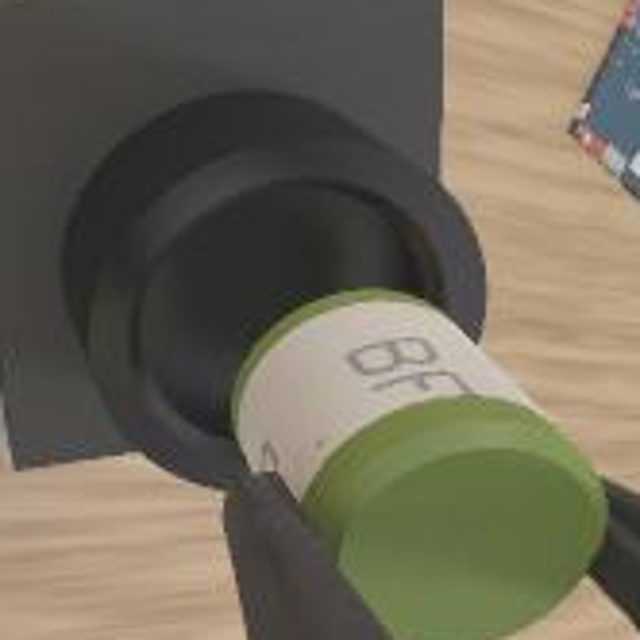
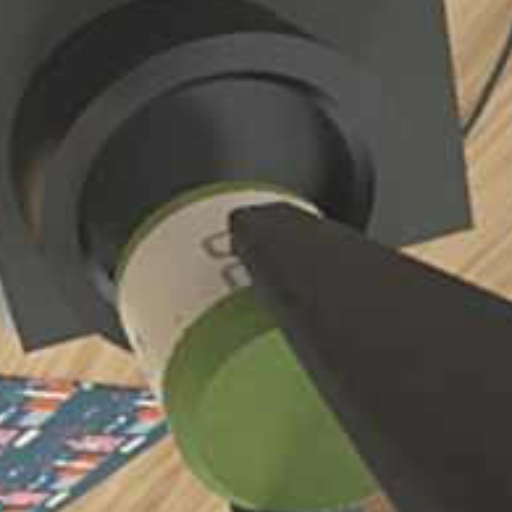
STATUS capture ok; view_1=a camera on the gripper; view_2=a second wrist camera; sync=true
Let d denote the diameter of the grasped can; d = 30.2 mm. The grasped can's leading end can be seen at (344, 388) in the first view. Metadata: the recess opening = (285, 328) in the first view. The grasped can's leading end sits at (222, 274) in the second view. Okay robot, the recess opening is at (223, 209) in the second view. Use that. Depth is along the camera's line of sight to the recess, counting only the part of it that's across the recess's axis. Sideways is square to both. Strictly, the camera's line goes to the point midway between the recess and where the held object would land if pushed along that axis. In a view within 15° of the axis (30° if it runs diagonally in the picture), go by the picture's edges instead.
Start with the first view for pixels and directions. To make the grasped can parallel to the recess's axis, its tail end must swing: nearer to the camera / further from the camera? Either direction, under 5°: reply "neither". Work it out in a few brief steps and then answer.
If it were straight, the grasped can would be seen about 33° from end-on
It's seen about 36° from end-on
Its tail end leans 36 - 33 = 3° further from the camera, so its leading end points nearer to the camera
Answer: neither

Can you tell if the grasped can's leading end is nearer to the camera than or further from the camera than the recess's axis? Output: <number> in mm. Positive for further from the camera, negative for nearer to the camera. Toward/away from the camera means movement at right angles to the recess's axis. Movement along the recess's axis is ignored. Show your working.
The first view: leading end at (344, 388), recess at (285, 328)
The second view: leading end at (222, 274), recess at (223, 209)
Let g be the gap along the axis, d the offset away from the first view's camera, and s the offset to the right in the first view
s ≈ 1.2 mm
In the first view it looks 10.6 mm out along the axis: 0.5 g + 0.87 d - 0.01 s = 10.6
In the second view it looks -5.9 mm across the axis (right is positive): -0.99 d + 0.1 s = -5.9
Solving: g = 10.6 mm, d = 6.1 mm
Answer: 6.1
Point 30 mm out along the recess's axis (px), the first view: (366, 432)
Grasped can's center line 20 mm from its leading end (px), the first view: (405, 471)
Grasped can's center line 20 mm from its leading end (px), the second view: (269, 347)
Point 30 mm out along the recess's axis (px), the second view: (307, 304)
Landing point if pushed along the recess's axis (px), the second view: (197, 242)
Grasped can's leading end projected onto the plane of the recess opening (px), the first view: (316, 353)
